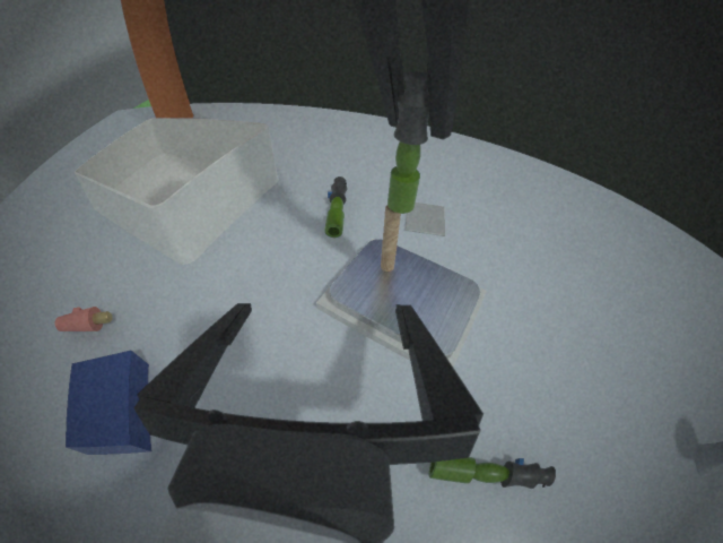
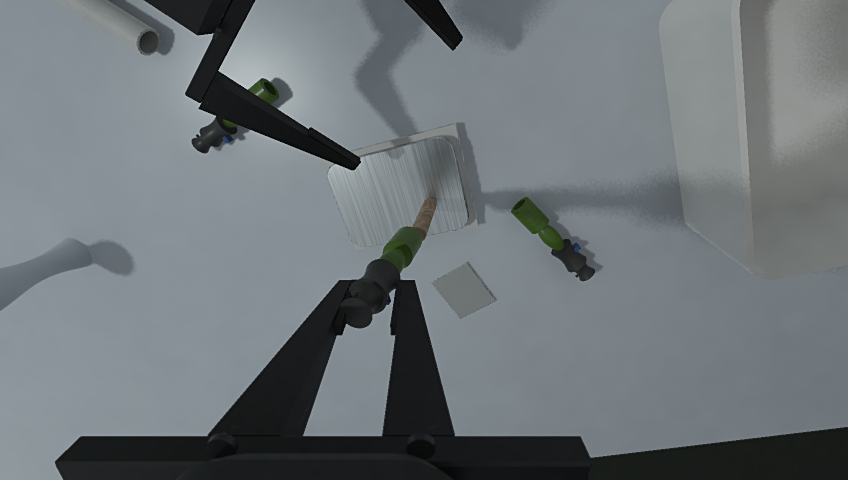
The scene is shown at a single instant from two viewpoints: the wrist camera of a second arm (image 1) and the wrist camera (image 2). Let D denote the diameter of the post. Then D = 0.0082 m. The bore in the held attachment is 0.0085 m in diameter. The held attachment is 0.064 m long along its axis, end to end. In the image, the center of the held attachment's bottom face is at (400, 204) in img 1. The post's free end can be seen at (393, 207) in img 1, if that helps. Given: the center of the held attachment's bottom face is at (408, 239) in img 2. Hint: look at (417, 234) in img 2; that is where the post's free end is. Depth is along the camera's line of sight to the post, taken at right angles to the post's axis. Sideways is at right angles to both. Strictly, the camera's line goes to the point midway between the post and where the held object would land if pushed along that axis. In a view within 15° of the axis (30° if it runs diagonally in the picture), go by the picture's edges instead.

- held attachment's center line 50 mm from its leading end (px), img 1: (414, 110)
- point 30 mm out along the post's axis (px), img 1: (398, 154)
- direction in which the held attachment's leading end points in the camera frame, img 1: [-0.01, 0.56, 0.83]
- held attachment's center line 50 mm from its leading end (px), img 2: (371, 290)
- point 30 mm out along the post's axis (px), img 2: (405, 264)
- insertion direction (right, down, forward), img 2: [0.15, -0.42, 0.90]
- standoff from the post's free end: 3.6 mm
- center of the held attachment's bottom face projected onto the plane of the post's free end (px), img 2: (410, 236)
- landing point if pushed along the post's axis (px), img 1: (400, 210)
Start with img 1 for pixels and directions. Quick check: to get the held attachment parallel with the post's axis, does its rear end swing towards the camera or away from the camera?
away
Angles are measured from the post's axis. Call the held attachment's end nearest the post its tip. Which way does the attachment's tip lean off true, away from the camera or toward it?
Away
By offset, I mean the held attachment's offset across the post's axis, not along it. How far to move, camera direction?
1.6 mm away from the camera.
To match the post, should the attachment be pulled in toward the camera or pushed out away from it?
Pushed out
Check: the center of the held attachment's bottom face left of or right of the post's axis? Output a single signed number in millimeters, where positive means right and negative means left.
3.5
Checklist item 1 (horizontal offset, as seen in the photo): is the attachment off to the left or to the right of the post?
Right
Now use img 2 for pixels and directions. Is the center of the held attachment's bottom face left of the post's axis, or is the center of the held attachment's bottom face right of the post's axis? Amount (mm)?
left, 3.1 mm
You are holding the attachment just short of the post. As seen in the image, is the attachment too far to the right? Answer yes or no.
No
